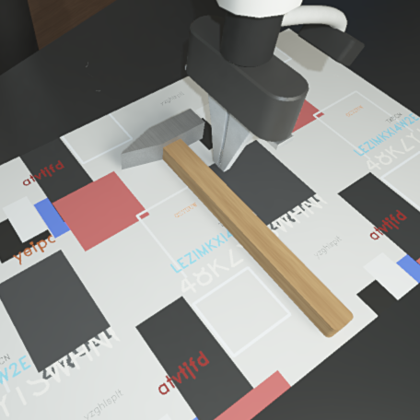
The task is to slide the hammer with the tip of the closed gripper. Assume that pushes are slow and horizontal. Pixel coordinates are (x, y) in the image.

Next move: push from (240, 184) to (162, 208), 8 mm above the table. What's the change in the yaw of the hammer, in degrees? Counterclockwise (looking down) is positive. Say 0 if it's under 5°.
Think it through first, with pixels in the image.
In the image, it goes mostly left.
The center of mass is at (176, 149).
The push's line passes below the center of mass.
Pushing left, below the center of mass, turns it clockwise.
Answer: -48
